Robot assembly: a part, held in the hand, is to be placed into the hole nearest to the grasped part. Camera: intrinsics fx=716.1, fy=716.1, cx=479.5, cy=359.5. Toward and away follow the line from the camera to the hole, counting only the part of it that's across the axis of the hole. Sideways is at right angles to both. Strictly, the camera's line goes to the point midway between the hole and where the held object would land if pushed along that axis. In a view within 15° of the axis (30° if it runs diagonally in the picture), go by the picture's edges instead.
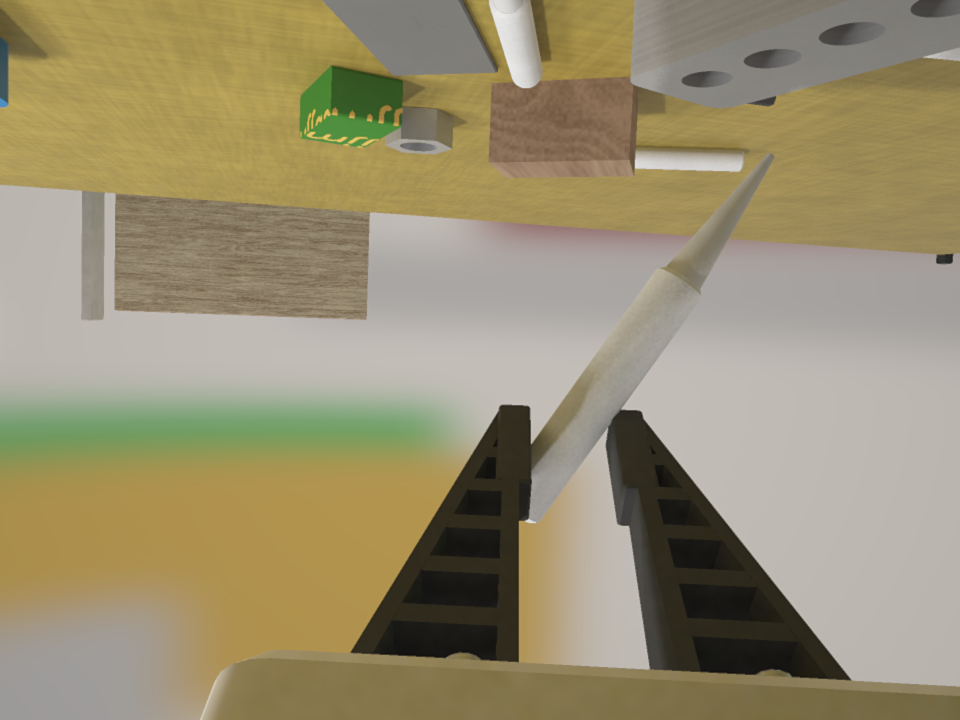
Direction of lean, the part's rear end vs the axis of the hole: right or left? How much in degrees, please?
left, 31°
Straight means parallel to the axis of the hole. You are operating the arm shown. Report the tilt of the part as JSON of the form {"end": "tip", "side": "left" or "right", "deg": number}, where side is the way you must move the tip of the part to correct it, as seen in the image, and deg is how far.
{"end": "tip", "side": "left", "deg": 31}
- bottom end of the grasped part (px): (771, 155)
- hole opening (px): (772, 59)
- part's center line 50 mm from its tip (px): (619, 365)
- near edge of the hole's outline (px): (772, 49)
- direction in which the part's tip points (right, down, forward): [0.57, -0.82, -0.08]
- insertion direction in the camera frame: [0.04, -1.00, -0.06]
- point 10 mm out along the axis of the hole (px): (768, 111)
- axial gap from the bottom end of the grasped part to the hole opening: 18.4 mm
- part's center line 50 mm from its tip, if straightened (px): (754, 411)
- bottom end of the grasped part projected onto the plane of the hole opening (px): (777, 58)
